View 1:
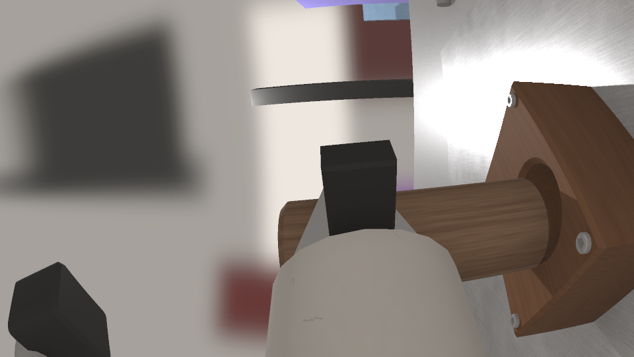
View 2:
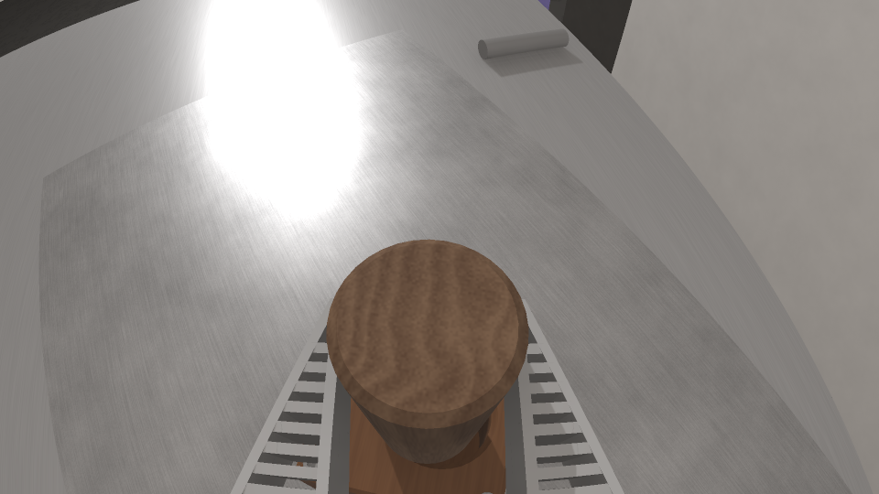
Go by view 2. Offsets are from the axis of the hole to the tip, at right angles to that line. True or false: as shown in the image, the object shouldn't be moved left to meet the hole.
True
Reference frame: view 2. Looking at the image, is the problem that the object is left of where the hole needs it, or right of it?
It's left of it.
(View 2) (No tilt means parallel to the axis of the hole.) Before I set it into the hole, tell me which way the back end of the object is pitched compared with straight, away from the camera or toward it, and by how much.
Toward the camera by 6°
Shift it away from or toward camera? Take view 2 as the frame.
Away
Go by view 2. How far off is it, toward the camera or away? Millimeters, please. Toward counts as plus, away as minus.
+1 mm
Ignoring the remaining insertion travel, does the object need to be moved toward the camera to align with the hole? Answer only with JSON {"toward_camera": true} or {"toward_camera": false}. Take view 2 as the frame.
{"toward_camera": false}
